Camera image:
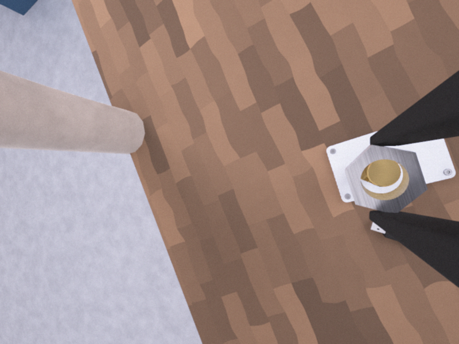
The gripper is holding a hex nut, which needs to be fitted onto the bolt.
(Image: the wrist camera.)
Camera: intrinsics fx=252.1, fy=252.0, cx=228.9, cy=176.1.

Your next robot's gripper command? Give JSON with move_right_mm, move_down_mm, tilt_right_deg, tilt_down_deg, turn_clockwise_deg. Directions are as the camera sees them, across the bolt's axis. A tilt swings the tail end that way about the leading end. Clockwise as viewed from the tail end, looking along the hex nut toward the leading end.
{"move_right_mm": 6.5, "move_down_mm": -1.0, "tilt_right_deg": 5, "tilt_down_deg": -6, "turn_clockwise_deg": 0}
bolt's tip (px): (383, 172)
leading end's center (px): (380, 175)
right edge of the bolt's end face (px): (400, 172)
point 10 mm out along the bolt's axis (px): (387, 172)
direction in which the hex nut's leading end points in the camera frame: [0.43, -0.15, 0.89]

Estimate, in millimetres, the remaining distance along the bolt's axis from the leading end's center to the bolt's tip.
Can't tell exactly when looking along the axis: roughly 21 to 41 mm. A look from the side would help.
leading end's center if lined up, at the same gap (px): (393, 173)
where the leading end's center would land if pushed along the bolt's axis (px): (372, 173)
